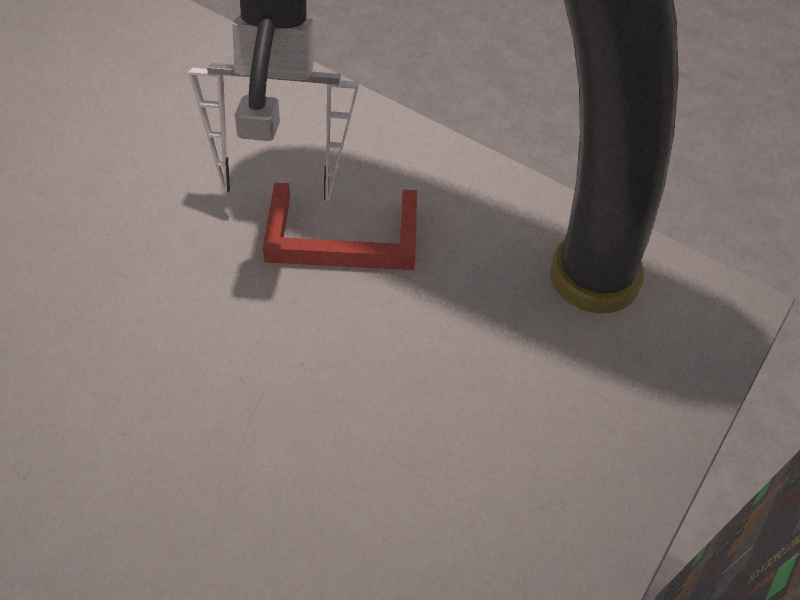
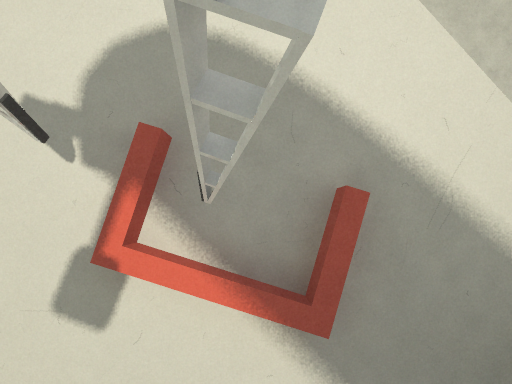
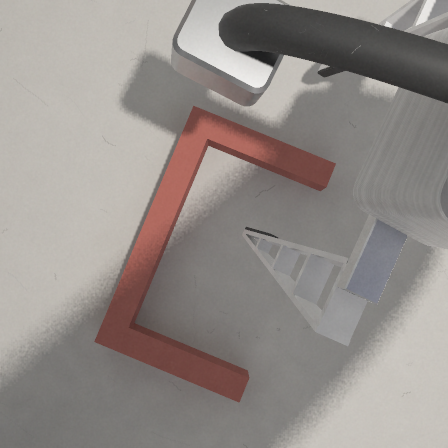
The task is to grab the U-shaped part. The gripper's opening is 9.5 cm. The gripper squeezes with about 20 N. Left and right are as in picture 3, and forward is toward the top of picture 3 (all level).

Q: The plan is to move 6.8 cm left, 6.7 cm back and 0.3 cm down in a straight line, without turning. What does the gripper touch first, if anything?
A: Nothing
